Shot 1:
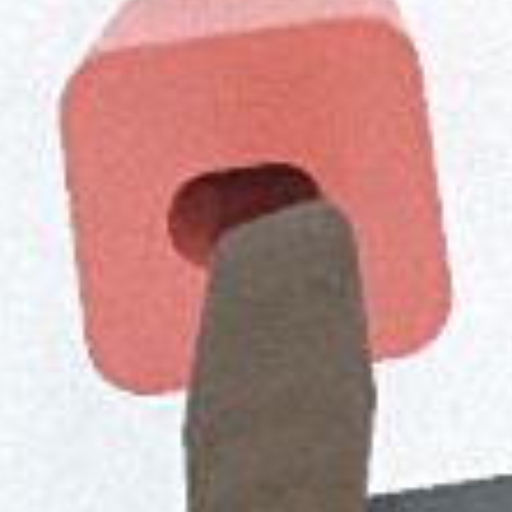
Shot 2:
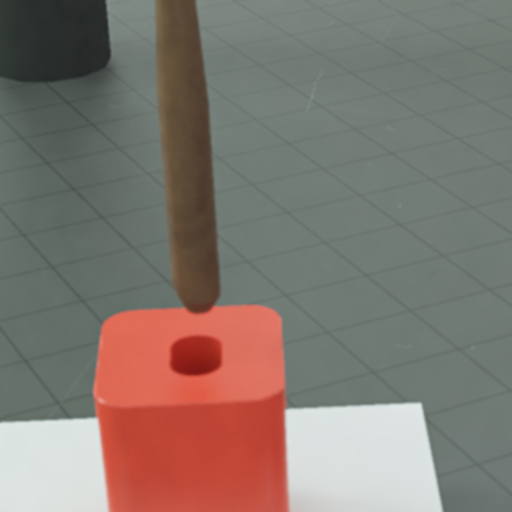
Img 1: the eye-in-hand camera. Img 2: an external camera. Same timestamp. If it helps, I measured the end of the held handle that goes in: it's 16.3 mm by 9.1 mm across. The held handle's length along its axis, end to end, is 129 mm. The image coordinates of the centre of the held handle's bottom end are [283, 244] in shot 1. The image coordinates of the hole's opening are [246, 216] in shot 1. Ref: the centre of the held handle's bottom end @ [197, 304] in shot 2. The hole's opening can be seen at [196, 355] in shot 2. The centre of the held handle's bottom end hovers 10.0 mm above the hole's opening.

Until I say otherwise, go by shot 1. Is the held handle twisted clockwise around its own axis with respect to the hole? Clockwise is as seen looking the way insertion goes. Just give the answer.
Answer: no

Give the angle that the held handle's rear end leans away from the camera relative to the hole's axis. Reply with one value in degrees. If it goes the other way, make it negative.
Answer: 0
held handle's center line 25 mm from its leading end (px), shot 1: [281, 324]
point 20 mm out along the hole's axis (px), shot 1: [241, 270]
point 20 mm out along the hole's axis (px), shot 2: [189, 269]
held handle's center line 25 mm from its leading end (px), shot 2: [189, 194]
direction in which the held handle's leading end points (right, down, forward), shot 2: [0.03, 0.84, 0.54]
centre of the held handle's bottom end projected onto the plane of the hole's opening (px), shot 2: [200, 345]
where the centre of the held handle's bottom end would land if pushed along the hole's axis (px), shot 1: [283, 218]
